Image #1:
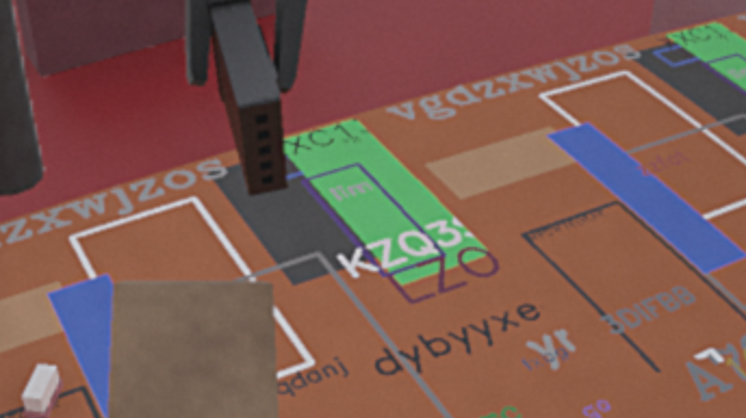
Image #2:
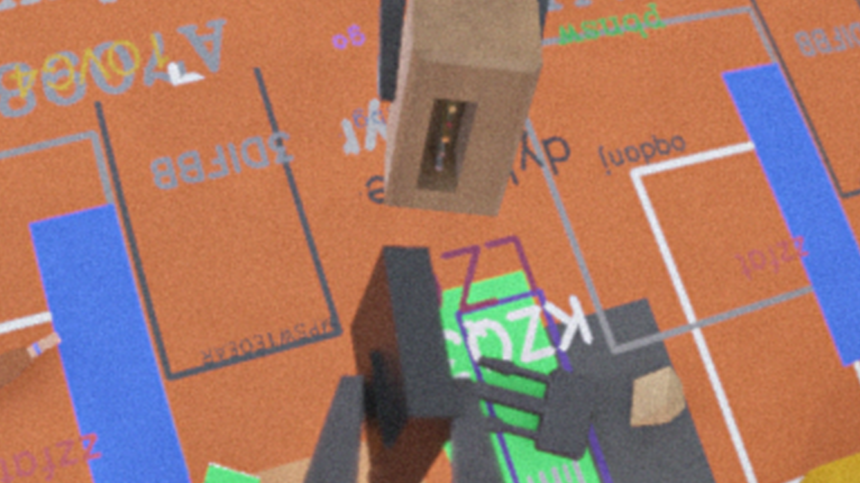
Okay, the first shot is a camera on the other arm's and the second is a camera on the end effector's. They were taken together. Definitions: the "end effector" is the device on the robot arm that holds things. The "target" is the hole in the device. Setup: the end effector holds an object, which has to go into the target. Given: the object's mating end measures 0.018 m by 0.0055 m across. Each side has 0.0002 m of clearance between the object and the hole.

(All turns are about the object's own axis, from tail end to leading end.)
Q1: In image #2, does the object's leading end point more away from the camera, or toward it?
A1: away
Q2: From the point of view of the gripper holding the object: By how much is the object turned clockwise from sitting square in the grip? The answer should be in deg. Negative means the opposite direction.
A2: 13.7
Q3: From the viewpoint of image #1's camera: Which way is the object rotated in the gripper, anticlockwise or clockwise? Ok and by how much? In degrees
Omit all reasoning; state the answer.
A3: anticlockwise, 13.7°
